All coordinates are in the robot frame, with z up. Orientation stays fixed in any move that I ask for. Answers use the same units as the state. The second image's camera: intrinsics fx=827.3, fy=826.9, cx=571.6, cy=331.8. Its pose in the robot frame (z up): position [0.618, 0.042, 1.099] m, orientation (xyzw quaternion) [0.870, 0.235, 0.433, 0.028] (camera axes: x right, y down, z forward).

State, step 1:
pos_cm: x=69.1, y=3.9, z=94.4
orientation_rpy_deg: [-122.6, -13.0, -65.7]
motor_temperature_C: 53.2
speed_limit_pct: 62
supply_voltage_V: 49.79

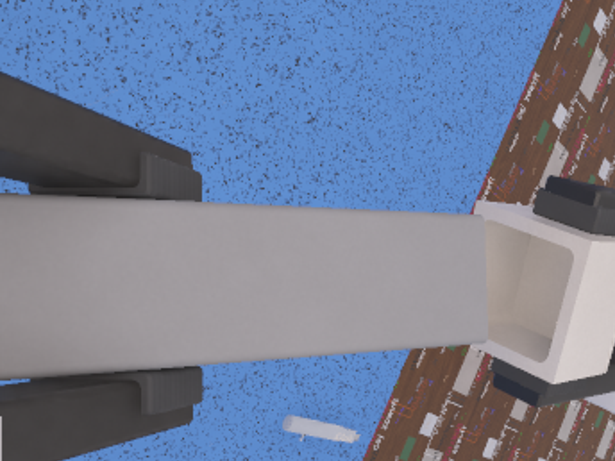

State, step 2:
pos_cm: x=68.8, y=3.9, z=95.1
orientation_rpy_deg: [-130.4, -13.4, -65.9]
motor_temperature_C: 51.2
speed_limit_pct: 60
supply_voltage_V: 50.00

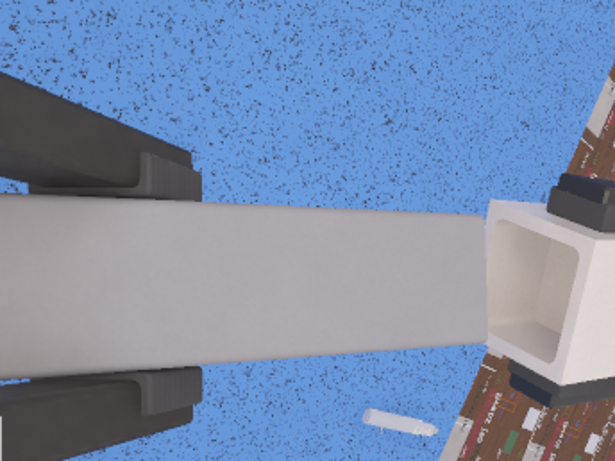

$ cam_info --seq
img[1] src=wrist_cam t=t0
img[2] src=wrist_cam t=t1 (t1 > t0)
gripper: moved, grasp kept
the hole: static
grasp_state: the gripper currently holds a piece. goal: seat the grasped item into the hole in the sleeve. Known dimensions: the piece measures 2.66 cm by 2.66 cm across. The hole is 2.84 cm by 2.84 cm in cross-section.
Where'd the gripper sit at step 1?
x=69.1, y=3.9, z=94.4
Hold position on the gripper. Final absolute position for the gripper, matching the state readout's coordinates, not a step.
x=68.8, y=3.9, z=95.1
